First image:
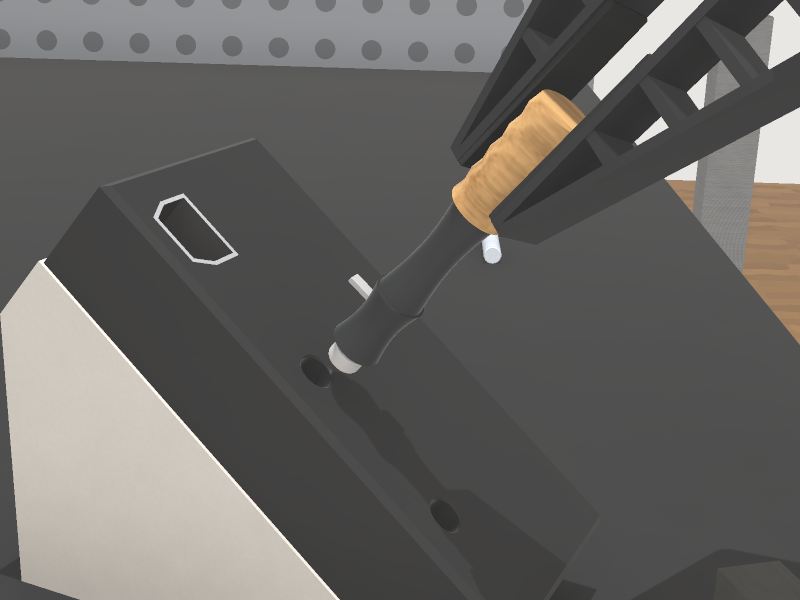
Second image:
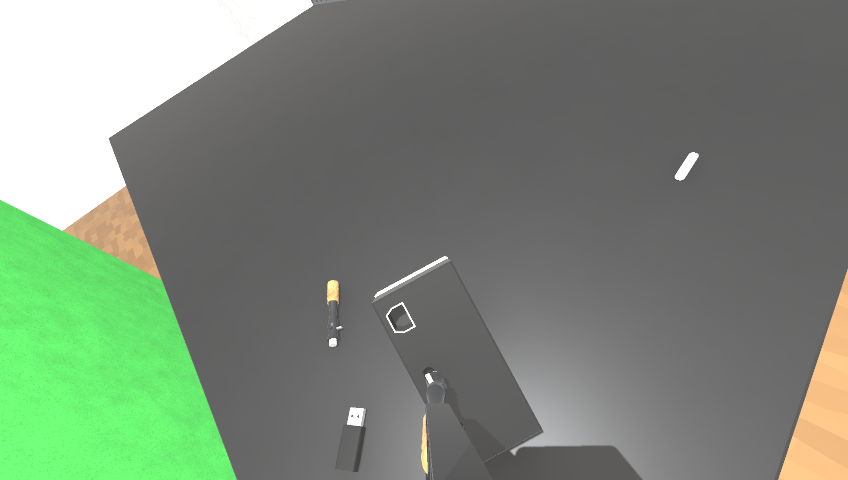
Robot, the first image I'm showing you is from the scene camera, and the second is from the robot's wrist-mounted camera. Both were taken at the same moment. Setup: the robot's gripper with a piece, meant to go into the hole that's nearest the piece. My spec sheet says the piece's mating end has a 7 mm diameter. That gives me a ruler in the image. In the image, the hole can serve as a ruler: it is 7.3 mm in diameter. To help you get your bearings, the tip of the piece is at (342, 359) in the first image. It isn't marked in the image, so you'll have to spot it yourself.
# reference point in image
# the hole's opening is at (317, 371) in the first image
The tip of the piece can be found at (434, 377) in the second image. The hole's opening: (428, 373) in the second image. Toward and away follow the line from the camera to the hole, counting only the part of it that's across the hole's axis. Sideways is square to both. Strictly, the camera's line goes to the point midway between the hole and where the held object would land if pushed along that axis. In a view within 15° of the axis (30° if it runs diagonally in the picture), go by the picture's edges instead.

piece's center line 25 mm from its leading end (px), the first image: (415, 279)
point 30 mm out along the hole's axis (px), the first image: (411, 275)
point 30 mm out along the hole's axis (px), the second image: (432, 399)
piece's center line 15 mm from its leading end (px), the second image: (435, 389)
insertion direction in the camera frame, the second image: [0.00, 0.02, 1.00]
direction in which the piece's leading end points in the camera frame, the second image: [0.06, 0.02, 1.00]
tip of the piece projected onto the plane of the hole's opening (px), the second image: (434, 373)
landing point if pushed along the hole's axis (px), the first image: (330, 372)
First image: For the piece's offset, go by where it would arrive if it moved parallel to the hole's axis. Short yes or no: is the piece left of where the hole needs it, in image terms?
No
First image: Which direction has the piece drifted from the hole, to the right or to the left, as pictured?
It has drifted to the right.
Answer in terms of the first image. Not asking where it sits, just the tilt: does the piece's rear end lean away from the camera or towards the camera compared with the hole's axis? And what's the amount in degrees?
3° towards
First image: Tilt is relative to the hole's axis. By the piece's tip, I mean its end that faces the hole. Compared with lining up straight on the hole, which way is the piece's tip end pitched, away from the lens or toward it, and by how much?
Away from the lens, 3°
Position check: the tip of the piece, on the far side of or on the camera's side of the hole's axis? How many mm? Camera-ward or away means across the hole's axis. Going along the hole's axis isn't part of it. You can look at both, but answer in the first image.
2.7 mm to the far side
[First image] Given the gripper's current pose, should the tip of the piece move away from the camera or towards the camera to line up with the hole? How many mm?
2.7 mm towards
